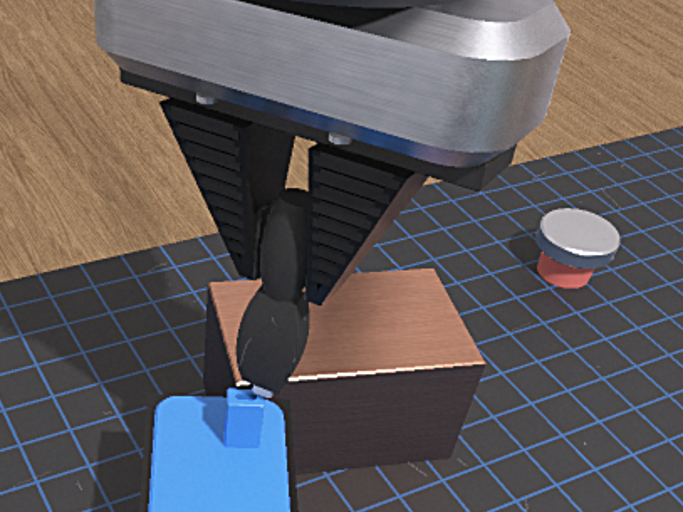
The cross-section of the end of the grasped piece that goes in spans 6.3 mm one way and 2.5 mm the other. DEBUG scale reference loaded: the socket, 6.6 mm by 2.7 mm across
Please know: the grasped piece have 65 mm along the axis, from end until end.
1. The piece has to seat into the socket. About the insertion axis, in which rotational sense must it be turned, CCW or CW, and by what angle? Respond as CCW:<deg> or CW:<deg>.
CCW:24
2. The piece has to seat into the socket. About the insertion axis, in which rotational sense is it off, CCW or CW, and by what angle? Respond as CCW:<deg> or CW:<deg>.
CW:24
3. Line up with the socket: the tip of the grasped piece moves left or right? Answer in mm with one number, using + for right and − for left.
-4.8
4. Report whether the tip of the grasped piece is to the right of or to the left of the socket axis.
Right
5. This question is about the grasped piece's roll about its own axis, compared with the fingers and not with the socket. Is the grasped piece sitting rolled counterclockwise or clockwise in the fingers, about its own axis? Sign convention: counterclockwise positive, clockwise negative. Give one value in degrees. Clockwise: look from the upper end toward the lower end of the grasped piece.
+10
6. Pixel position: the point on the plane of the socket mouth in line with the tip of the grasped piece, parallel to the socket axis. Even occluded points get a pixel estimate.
[261, 397]
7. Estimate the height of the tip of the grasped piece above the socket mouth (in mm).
2.0
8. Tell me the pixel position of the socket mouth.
[246, 396]
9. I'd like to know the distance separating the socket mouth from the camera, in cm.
26.6 cm
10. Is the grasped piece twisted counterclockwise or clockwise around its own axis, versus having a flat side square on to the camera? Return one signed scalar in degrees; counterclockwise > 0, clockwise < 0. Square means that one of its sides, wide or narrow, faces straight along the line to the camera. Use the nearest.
-15
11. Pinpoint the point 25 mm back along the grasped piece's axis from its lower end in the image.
[274, 327]
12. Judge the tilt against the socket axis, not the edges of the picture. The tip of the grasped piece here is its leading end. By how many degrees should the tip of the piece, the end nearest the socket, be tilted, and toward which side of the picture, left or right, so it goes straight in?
3° to the right
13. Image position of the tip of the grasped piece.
[262, 393]
